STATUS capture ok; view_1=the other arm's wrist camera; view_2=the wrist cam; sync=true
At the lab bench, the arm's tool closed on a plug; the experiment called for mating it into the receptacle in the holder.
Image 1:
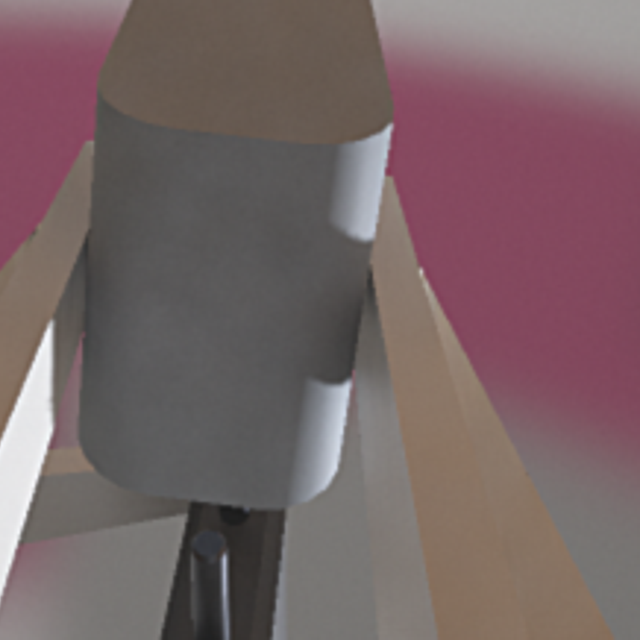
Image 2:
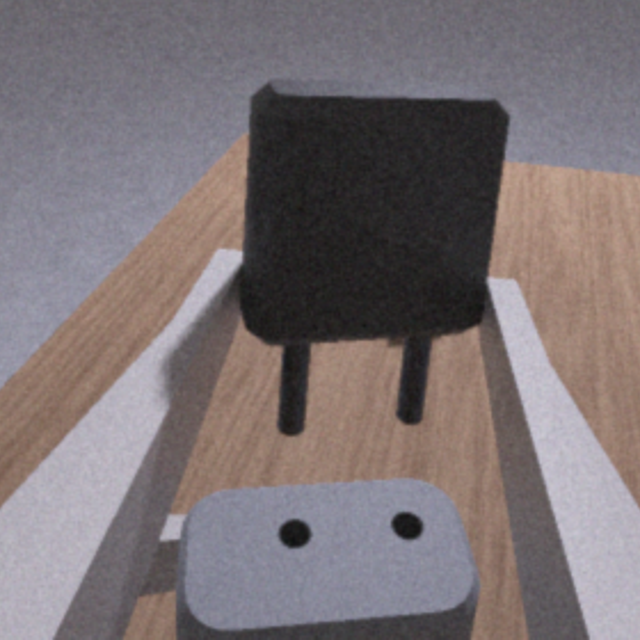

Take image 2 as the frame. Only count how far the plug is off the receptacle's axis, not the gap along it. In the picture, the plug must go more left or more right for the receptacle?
More right
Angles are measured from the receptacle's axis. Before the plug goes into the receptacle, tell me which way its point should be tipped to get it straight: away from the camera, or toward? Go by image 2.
Away
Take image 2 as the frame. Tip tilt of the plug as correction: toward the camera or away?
As correction, the tip should be tilted 6° away from the camera.
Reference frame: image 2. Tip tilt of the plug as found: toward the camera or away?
As found, the tip is tilted 6° toward the camera.
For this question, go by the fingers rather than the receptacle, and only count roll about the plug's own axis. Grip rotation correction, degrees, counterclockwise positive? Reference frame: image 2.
-18°
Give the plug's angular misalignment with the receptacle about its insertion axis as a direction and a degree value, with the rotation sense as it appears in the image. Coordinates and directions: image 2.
anticlockwise 5 deg
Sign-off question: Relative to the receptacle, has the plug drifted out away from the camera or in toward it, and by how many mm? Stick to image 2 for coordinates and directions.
In toward the camera, 0.9 mm
